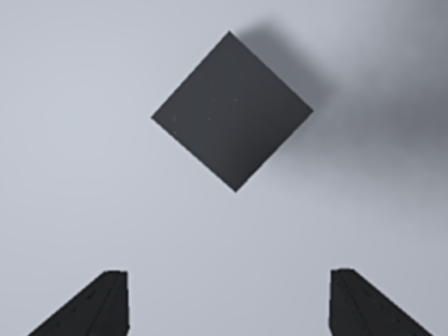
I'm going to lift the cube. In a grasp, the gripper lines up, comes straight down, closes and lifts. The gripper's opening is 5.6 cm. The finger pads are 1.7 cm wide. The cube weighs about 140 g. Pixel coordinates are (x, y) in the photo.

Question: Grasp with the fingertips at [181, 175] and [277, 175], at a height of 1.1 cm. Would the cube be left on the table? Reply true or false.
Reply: true
